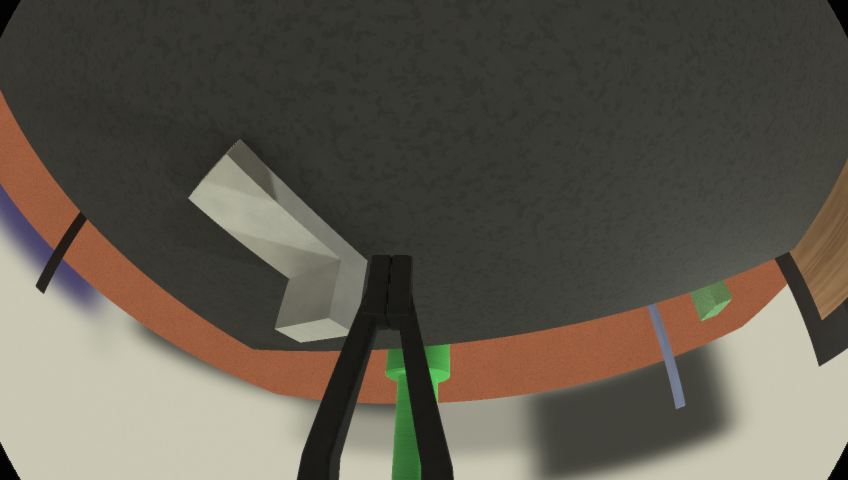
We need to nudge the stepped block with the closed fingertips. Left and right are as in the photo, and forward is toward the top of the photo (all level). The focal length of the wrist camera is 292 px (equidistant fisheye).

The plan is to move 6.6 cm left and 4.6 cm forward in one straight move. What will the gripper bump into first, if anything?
Nothing
